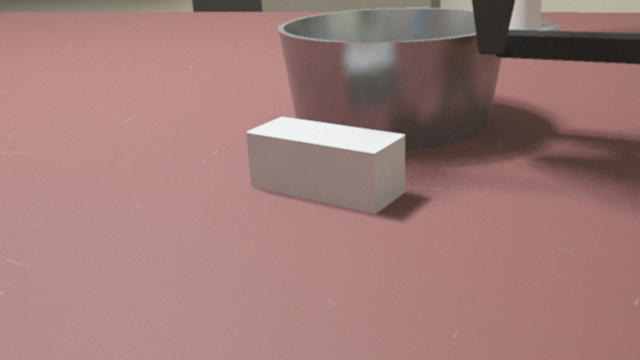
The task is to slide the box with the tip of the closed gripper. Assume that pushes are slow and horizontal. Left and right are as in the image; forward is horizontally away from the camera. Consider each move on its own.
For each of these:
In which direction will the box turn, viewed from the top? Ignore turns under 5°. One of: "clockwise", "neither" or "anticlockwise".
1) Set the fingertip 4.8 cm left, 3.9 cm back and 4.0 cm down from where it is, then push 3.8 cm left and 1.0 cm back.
clockwise
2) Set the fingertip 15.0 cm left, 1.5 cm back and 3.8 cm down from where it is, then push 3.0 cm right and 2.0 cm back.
neither
